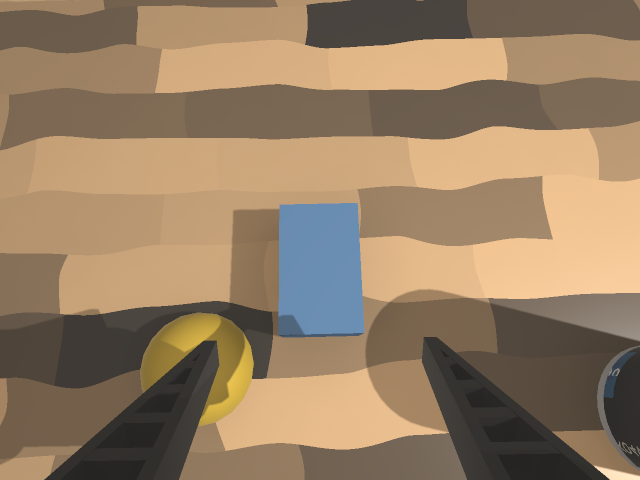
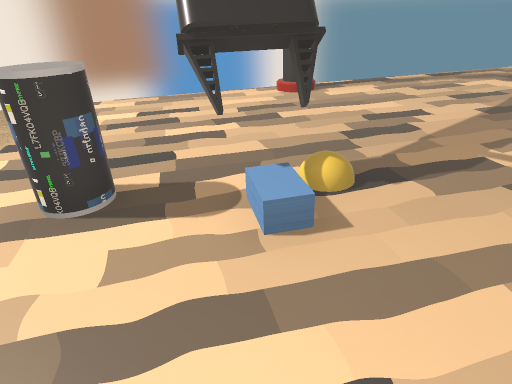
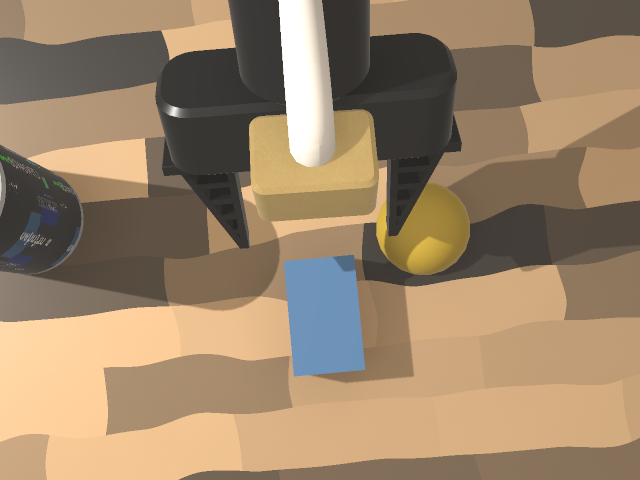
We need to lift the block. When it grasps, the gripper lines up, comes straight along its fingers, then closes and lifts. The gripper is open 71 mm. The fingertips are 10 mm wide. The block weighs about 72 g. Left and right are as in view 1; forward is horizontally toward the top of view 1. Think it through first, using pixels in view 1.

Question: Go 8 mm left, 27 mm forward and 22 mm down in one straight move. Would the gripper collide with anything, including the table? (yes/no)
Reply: Path of the gripper's tip: (320, 351) to (300, 285)
Height above the table: 79 mm to 57 mm
Nothing is in the way.
Answer: no
